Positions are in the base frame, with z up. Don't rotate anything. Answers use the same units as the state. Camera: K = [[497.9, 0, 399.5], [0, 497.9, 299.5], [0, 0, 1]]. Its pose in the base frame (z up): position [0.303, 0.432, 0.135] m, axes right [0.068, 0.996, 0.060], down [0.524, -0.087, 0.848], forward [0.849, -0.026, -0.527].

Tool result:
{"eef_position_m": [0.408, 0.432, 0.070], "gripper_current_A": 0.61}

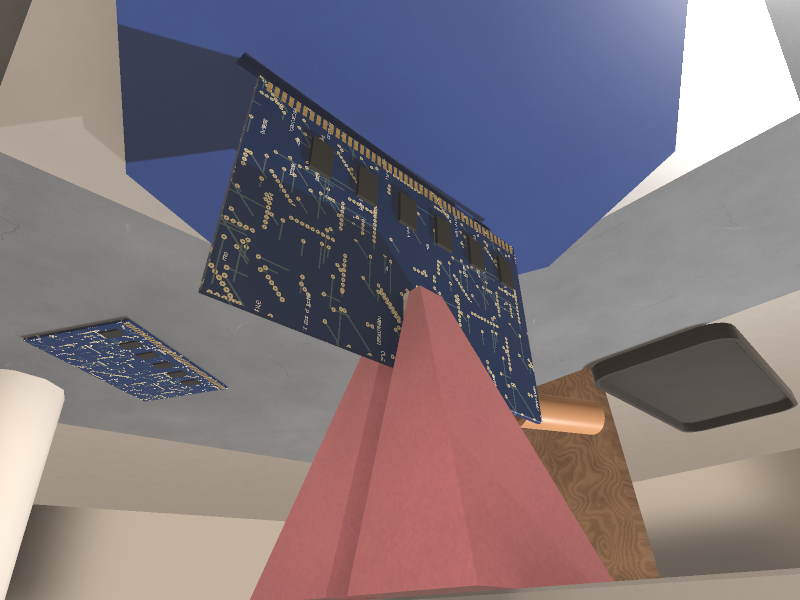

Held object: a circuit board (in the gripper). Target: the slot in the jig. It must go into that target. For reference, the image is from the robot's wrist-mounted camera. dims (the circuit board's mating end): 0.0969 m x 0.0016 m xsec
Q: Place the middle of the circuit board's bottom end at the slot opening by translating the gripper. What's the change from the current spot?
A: [0.001, -0.006, -0.008]
